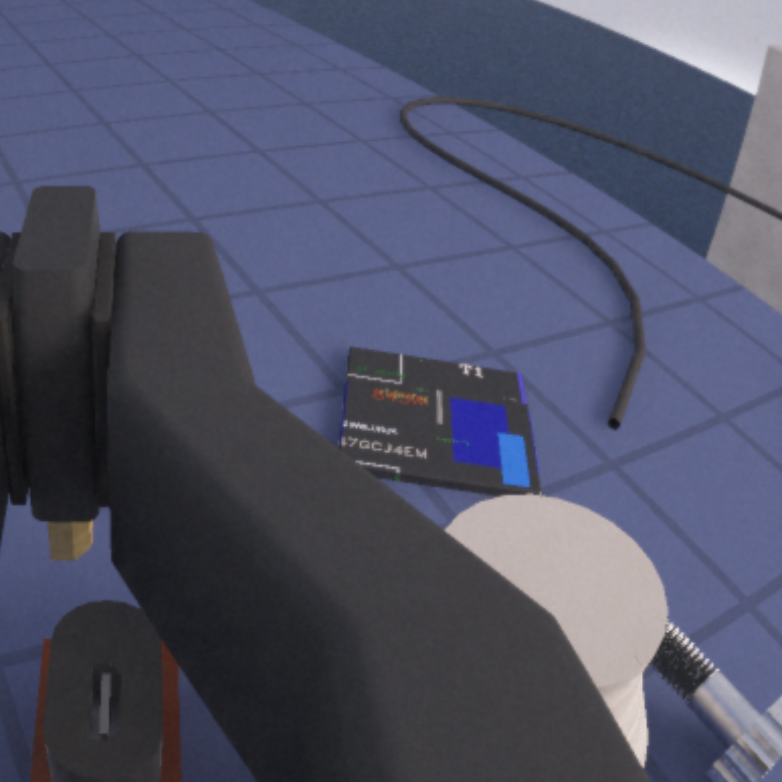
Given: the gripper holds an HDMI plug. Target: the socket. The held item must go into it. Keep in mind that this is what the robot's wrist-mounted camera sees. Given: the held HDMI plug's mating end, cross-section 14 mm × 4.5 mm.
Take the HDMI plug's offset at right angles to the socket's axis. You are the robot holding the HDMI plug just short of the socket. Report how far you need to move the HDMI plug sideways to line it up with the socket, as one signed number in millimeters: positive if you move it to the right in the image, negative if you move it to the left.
+2.6 mm

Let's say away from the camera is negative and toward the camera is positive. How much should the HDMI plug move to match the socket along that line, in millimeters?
+0.8 mm

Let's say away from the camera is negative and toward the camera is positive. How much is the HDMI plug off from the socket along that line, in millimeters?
-0.8 mm
